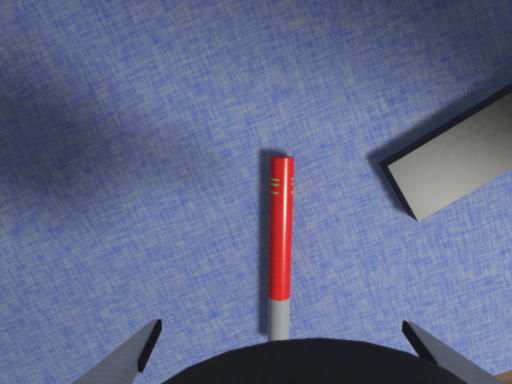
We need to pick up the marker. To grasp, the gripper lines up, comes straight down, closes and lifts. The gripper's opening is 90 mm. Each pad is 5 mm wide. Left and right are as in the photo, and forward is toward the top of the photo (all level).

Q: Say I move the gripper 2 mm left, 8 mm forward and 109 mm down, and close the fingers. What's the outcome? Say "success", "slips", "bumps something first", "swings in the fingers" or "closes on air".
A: success
